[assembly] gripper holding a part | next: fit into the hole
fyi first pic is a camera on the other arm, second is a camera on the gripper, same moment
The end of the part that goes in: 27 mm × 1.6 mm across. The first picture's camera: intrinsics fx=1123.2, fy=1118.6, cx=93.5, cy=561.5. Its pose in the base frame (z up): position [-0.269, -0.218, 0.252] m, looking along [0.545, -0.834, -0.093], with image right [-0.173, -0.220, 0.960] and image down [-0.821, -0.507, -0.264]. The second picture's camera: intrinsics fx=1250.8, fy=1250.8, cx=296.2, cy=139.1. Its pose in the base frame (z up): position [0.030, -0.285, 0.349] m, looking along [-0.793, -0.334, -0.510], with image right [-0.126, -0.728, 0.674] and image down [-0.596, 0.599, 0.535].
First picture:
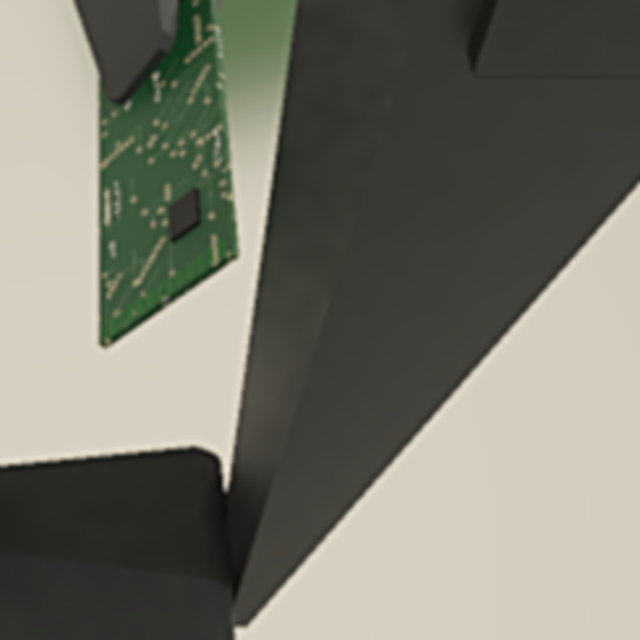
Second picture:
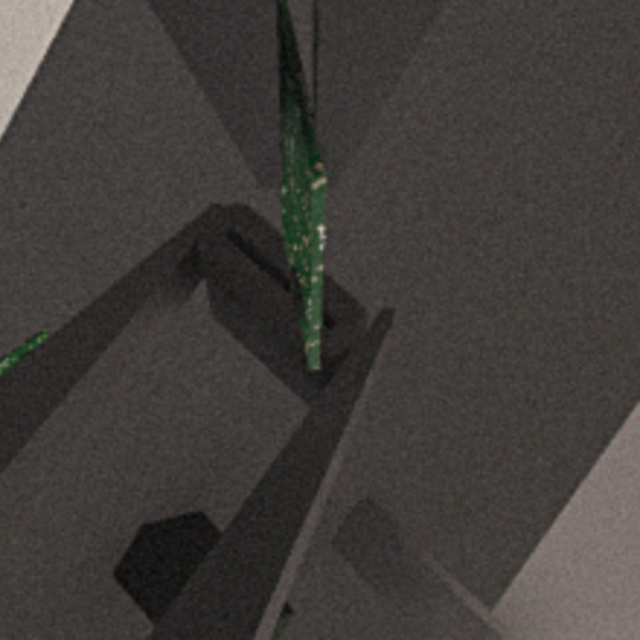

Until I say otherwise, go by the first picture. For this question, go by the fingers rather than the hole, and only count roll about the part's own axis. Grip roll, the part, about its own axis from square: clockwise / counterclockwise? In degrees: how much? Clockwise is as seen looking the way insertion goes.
10 degrees counterclockwise
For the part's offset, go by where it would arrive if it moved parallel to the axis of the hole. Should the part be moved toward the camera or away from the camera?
away from the camera
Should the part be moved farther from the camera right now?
Yes
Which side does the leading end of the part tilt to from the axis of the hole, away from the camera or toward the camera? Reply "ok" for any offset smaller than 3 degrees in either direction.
ok
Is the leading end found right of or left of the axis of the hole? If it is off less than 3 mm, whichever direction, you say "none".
Right
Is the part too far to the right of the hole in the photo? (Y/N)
Y
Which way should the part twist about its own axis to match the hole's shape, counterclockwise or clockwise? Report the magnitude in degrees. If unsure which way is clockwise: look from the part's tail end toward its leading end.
36 degrees counterclockwise
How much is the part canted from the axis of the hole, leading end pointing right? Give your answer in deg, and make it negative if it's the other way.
0
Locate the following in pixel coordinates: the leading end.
(166, 304)
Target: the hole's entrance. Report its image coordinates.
(95, 472)
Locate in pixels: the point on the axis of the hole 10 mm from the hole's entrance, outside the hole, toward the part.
(95, 417)
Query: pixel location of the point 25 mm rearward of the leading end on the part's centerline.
(161, 189)
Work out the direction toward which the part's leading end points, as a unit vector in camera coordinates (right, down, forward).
[0.00, 0.85, -0.52]
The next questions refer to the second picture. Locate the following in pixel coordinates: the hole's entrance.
(280, 276)
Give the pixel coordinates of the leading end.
(299, 293)
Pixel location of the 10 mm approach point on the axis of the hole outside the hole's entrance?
(279, 255)
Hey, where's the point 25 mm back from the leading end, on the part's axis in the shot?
(298, 228)
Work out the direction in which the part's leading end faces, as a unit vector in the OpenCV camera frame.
[0.00, 0.49, 0.87]
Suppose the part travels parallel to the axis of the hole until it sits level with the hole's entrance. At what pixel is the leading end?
(299, 344)
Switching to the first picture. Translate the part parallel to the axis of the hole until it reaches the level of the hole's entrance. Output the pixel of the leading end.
(171, 434)
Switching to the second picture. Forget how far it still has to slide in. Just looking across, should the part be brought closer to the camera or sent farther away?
farther away
